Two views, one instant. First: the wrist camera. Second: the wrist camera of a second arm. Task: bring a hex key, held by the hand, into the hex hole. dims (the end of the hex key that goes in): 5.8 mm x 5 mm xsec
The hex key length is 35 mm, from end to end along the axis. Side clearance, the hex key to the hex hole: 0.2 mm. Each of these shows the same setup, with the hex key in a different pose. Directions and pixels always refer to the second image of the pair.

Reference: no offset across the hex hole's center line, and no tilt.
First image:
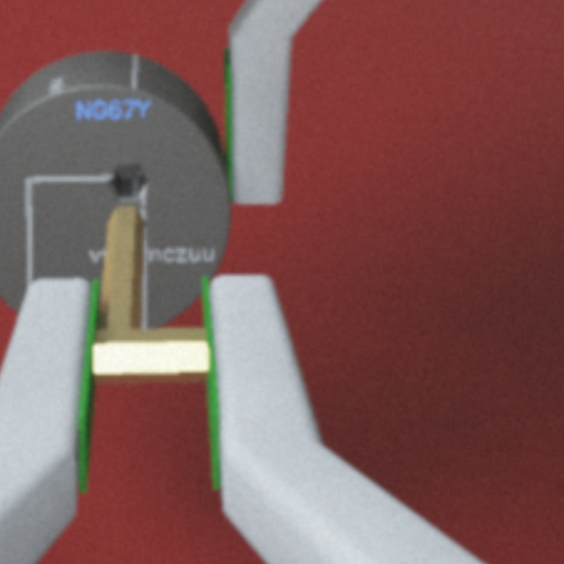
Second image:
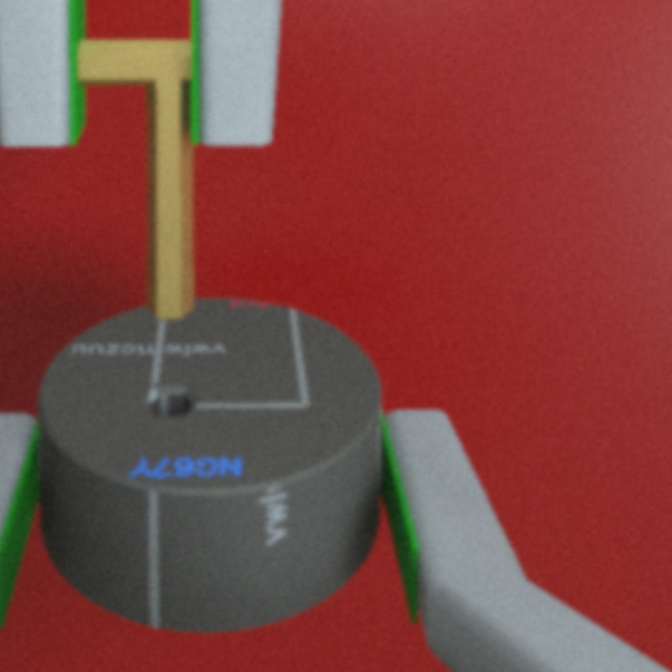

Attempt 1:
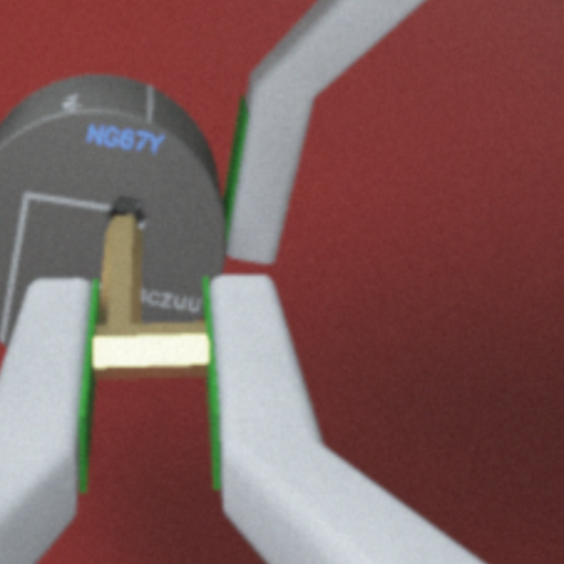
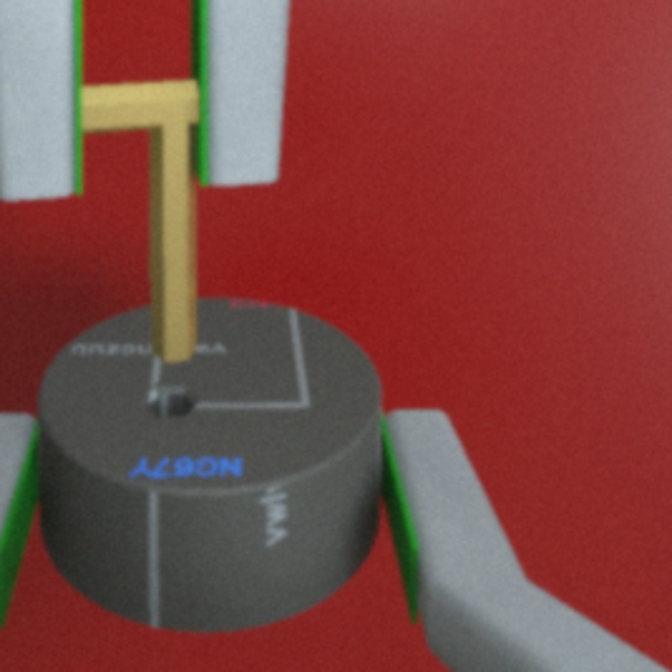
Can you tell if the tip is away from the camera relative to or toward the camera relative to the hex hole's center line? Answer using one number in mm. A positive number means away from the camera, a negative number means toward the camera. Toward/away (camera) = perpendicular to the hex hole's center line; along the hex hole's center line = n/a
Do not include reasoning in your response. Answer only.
-1.6
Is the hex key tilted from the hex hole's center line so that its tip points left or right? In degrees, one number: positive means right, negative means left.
0
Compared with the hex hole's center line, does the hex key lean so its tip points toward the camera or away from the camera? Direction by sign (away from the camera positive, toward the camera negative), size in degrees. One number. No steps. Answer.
3
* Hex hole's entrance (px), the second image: (170, 401)

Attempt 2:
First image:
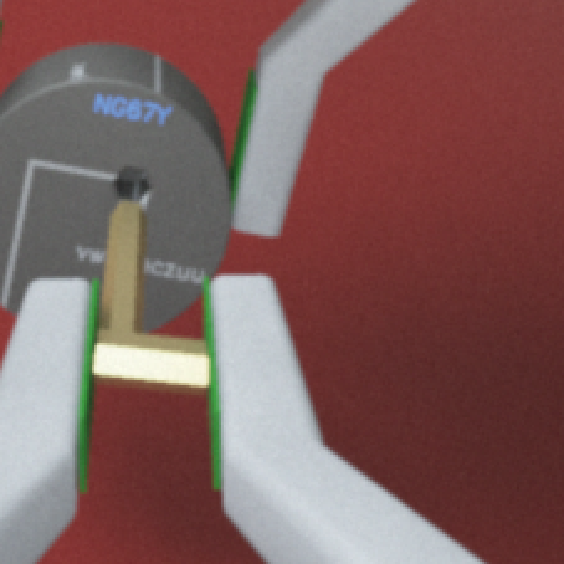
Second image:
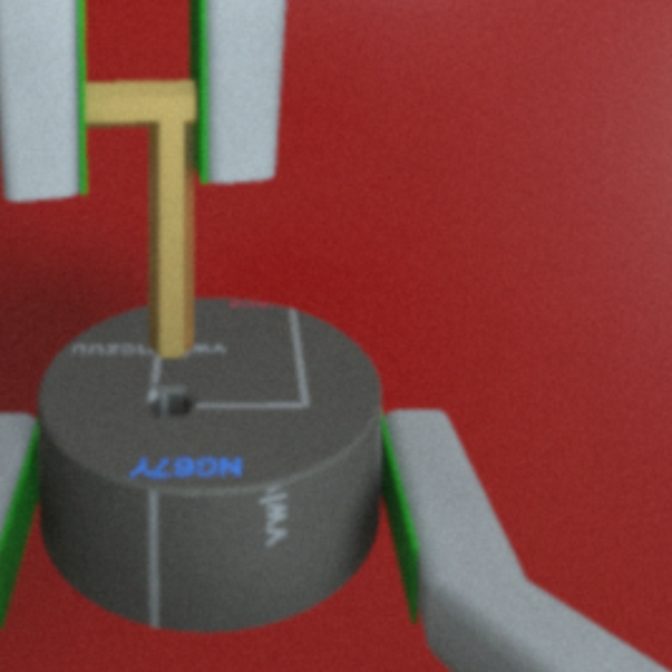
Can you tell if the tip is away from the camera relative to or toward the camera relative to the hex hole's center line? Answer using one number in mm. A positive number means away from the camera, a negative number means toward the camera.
1.5
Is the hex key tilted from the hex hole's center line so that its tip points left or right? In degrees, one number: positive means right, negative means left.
0
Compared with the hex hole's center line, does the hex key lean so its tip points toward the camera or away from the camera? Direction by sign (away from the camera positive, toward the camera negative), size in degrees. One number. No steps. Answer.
-1
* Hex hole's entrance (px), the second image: (170, 401)

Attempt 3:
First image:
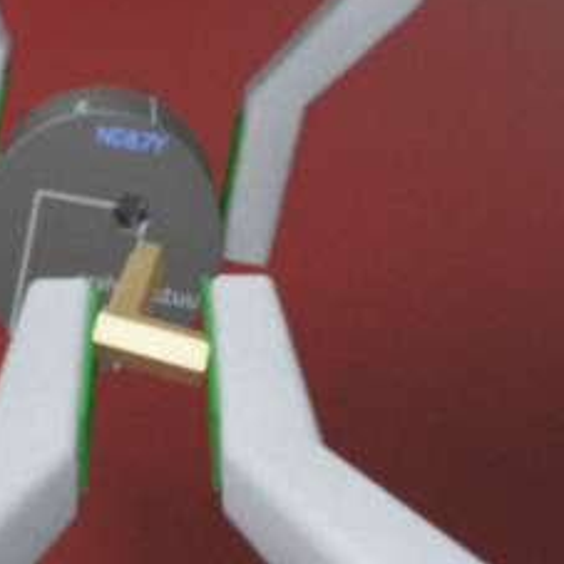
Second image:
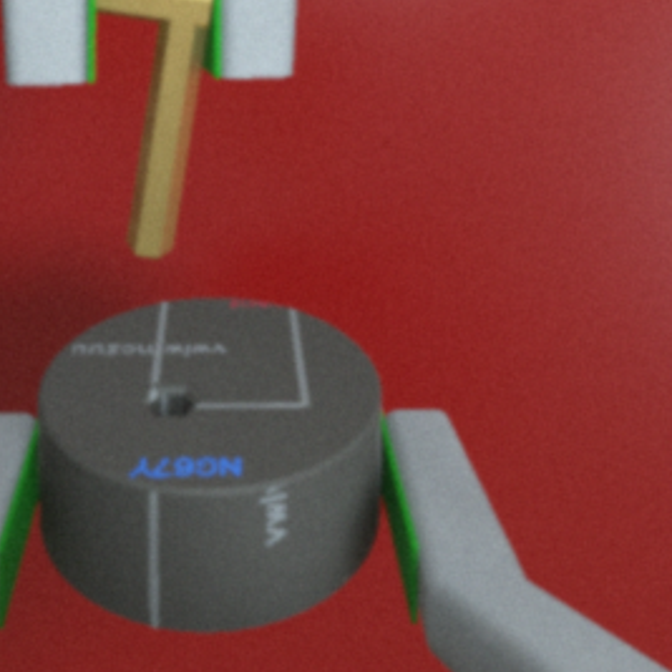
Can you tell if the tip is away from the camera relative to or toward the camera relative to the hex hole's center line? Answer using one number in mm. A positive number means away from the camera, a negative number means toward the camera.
-1.9
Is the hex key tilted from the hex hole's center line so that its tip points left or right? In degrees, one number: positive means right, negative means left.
-8
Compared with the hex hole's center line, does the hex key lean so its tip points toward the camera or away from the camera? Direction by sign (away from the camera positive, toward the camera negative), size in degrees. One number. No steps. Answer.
7
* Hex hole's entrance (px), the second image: (170, 401)

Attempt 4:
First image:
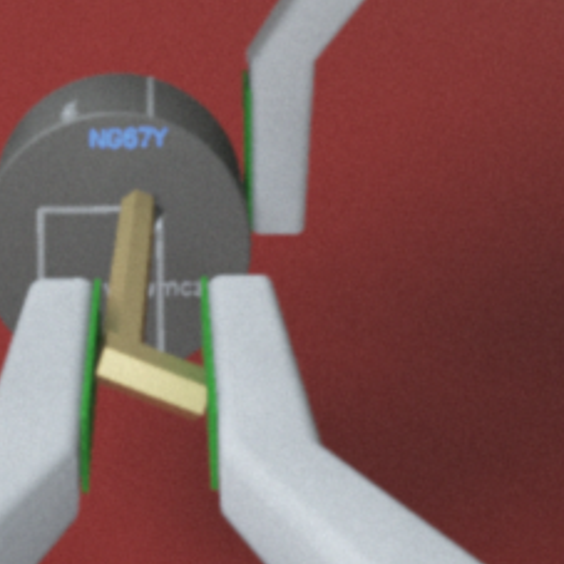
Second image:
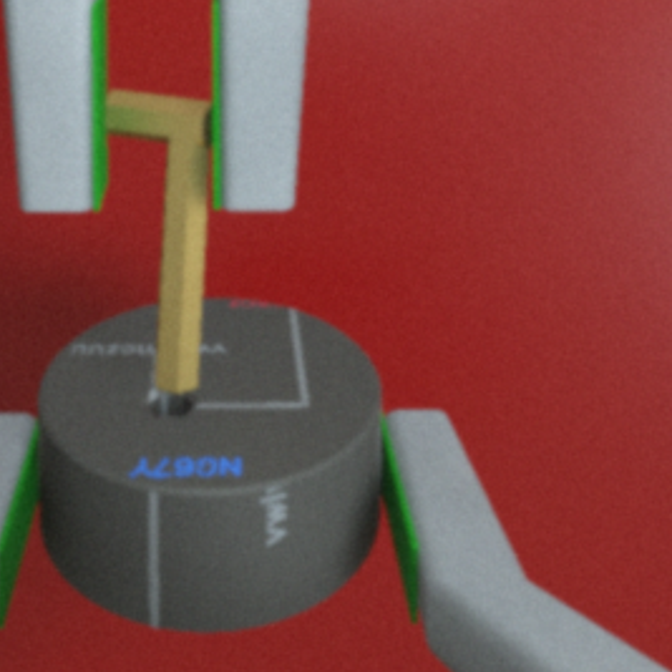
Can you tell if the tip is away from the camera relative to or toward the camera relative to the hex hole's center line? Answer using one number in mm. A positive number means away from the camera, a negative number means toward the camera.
-4.2
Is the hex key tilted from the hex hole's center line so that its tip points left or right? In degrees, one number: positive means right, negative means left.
-3
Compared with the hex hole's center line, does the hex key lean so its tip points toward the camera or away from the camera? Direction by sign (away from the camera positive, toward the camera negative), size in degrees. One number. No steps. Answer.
-6
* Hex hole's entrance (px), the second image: (170, 401)

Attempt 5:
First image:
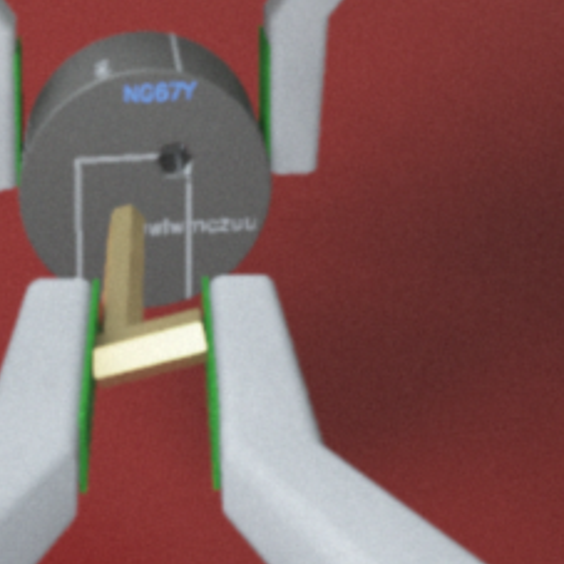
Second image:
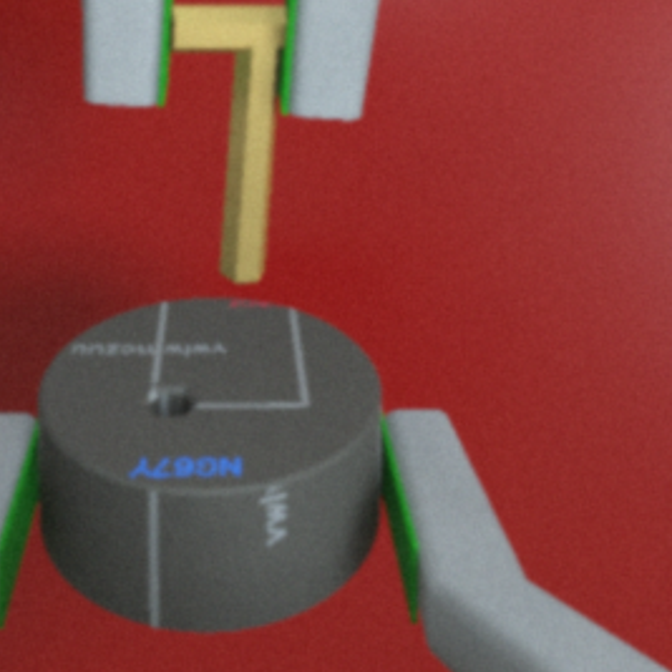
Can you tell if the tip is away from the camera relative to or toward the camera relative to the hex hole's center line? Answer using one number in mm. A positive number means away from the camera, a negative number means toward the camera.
-0.3
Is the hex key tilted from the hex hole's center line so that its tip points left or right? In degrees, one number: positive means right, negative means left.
-4
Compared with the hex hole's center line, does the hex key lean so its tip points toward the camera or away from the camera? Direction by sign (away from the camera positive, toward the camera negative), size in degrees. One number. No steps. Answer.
4
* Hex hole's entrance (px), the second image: (170, 401)
